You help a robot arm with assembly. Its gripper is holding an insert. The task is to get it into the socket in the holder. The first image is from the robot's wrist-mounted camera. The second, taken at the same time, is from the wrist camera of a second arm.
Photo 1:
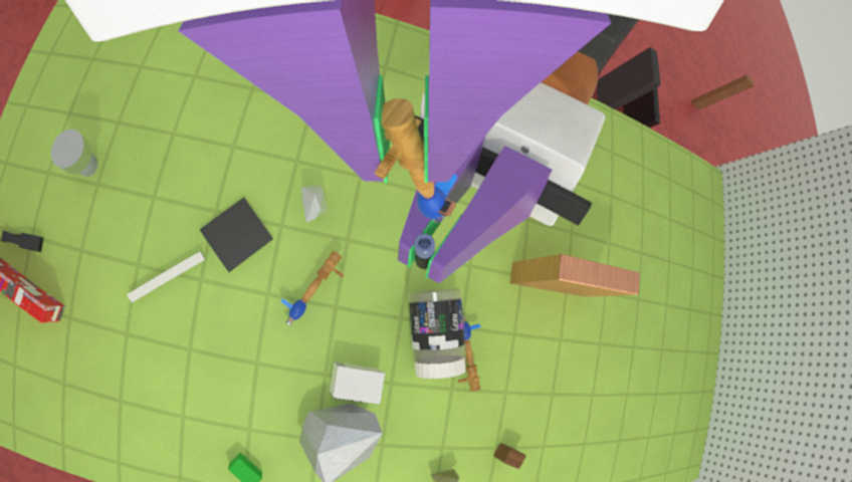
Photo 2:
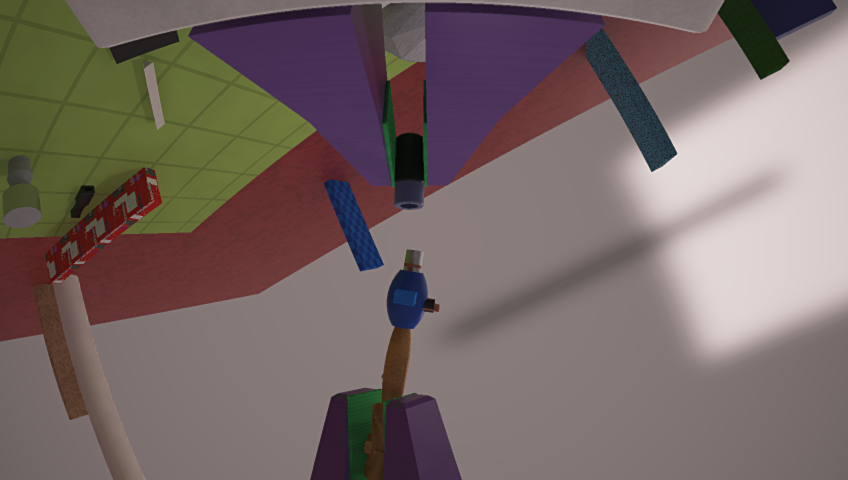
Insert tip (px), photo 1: (438, 217)
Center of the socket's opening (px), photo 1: (424, 242)
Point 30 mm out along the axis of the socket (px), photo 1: (424, 213)
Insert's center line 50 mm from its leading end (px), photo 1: (412, 154)
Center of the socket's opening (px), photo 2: (409, 206)
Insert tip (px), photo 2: (415, 250)
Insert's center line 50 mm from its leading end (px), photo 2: (389, 412)
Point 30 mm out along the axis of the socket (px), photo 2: (408, 301)
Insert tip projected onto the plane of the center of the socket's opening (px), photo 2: (415, 199)
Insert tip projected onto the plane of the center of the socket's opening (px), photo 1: (437, 232)
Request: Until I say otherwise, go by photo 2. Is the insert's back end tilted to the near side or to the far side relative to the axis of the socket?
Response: Far side
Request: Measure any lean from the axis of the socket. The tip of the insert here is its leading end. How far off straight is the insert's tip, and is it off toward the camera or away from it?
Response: 7°, toward the camera
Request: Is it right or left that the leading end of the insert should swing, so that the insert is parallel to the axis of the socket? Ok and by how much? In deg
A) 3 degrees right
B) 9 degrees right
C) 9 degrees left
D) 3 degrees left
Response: C
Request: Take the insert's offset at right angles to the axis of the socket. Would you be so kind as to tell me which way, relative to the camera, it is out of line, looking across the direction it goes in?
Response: Toward the camera
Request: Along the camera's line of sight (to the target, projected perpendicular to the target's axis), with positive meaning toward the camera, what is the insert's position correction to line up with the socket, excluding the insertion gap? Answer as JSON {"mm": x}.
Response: {"mm": -8}
